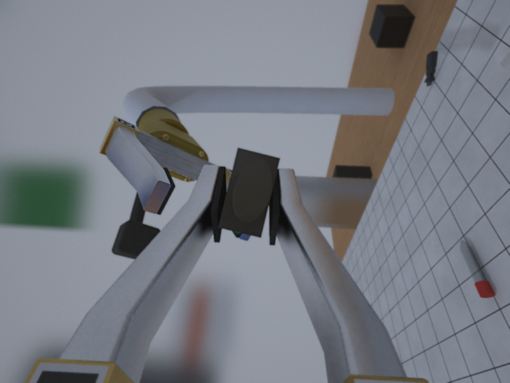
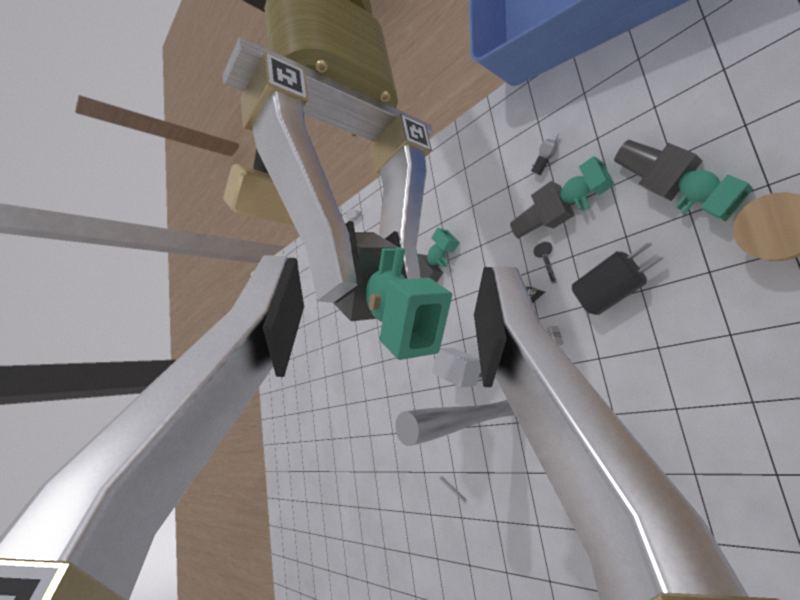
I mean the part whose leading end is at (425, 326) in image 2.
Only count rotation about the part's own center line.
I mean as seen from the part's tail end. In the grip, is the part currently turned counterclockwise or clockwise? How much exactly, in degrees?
10.9° clockwise

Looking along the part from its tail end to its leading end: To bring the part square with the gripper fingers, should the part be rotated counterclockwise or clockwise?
Counterclockwise
